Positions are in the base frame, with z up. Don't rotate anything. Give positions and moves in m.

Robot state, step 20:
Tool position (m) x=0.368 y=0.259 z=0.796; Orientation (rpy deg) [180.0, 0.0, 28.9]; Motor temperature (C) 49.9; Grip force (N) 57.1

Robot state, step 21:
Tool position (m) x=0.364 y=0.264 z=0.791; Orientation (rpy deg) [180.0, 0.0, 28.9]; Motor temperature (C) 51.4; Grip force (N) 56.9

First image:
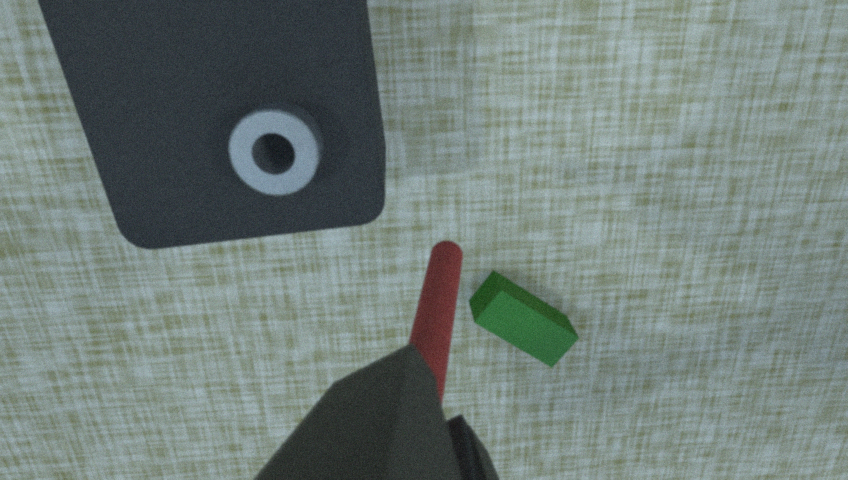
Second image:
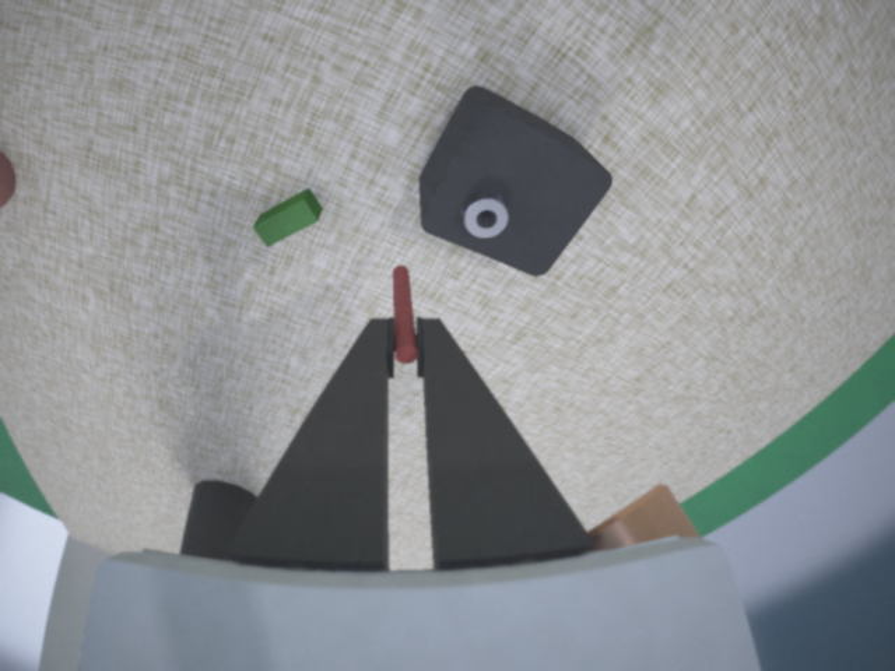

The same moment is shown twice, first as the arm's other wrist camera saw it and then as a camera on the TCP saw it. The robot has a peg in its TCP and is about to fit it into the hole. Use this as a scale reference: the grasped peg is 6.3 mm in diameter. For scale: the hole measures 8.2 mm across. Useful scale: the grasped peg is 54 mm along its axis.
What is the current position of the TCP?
x=0.364 y=0.264 z=0.791
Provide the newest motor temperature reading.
51.4 C
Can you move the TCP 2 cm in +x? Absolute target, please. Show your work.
Now at x=0.364 y=0.264 z=0.791
Move by x=0.020 y=0.000 z=0.000
x: 0.364 + 0.020 = 0.384
y: 0.264 + 0.000 = 0.264
z: 0.791 + 0.000 = 0.791
Final answer: x=0.384 y=0.264 z=0.791
